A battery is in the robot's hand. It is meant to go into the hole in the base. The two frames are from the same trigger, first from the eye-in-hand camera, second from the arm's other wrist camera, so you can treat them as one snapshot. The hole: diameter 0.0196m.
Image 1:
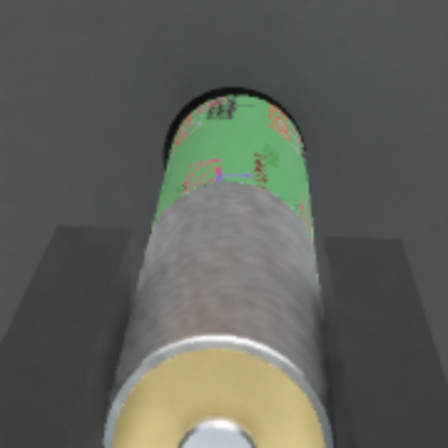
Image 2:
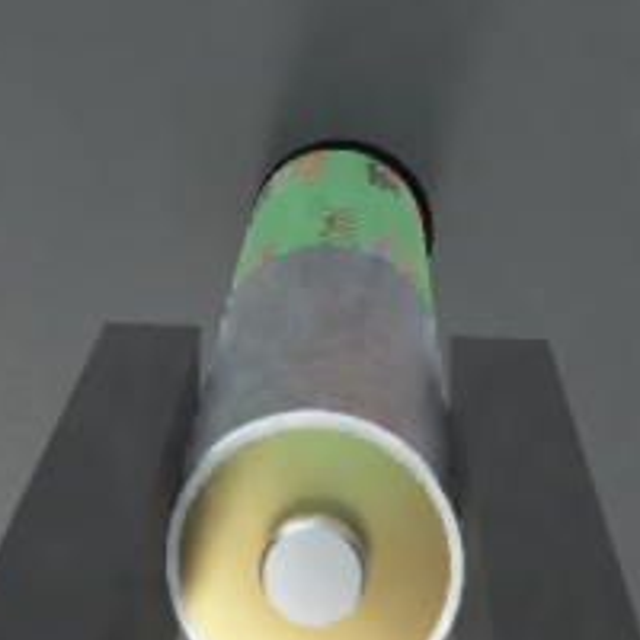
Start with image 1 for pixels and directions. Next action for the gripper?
It's lined up and straight, so push it straight in.
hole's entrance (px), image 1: [234, 157]
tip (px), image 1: [237, 160]
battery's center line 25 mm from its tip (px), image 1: [232, 236]
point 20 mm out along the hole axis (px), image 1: [230, 211]
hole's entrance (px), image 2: [341, 229]
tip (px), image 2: [336, 234]
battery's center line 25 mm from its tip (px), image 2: [330, 320]
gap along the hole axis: 1.4 mm
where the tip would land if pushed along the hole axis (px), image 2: [336, 230]
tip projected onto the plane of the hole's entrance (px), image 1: [238, 157]
